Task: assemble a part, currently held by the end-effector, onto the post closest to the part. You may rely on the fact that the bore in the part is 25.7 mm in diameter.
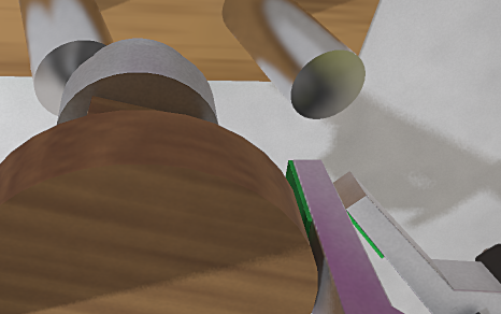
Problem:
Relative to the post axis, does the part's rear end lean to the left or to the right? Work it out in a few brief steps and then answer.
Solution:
Leading end at (137, 88)
50 mm back along its center line: (137, 245)
If it were straight, that would be at (203, 234)
The difference has a component of 65.9 px to the left
At about 5.6 px/mm, that's 65.9 / 5.6 = 11.8 mm
Its rear end leans asin(11.8 / 50) = 14° that way, so its leading end points to the right
Answer: Left
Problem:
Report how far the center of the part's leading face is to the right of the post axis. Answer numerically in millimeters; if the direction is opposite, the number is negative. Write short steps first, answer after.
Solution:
Leading end at (137, 88), post at (80, 81)
Gap along the axis ≈ 8.1 mm
Pushed straight on, it lands at (130, 71)
Its miss has a component of 49.7 px to the right
Scale that way ≈ 3.87 px/mm
Offset = 49.7 / 3.87 = 12.8 mm
Answer: 12.8
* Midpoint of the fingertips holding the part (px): (137, 186)
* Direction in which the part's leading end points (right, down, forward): [0.00, -0.53, 0.85]
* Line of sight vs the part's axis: 34°
